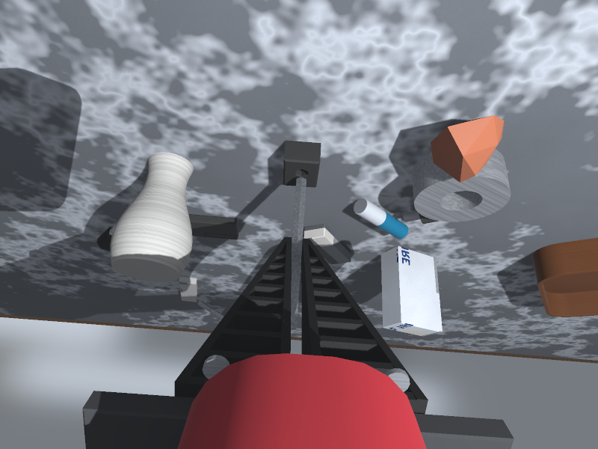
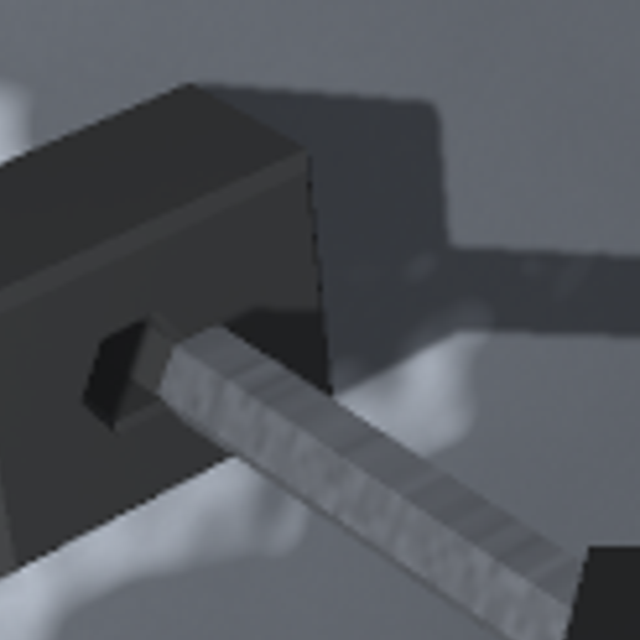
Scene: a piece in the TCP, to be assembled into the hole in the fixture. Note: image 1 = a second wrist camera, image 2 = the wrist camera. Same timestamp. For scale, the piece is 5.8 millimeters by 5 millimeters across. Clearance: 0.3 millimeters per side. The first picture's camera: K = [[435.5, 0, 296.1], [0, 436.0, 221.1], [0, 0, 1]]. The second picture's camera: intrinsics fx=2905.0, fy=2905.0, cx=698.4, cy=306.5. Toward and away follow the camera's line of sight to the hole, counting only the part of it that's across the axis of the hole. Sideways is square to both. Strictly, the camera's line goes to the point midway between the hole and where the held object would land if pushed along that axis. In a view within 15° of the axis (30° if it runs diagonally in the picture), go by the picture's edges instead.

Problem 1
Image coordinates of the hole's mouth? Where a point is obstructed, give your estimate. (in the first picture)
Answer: [301, 173]
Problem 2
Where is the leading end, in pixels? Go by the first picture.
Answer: [301, 179]
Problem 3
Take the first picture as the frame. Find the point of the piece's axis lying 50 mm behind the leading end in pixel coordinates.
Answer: [294, 273]
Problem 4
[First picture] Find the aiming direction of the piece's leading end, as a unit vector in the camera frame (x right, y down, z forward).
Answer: [0.07, -0.89, 0.45]
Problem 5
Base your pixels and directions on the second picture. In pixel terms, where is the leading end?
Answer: [197, 370]
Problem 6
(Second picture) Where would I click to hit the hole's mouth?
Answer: [137, 373]
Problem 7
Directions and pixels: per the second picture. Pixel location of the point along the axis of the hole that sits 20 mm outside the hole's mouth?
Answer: [368, 529]
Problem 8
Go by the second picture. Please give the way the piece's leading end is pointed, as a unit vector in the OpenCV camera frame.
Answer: [-0.70, -0.39, 0.60]
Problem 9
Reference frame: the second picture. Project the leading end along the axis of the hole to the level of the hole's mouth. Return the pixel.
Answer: [172, 354]
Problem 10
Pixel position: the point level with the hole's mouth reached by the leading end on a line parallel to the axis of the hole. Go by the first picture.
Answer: [301, 175]
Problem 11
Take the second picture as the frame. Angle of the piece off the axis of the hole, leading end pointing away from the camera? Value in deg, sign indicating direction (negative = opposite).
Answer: 0.0
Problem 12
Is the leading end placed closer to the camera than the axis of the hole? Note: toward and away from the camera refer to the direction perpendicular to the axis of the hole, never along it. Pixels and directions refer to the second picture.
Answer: no
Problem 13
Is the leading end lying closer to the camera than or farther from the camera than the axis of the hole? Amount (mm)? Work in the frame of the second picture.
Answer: farther, 1 mm
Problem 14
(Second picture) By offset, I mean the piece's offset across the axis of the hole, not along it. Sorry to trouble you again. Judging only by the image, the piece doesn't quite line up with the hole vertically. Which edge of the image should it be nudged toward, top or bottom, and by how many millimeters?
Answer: Bottom, 2 mm
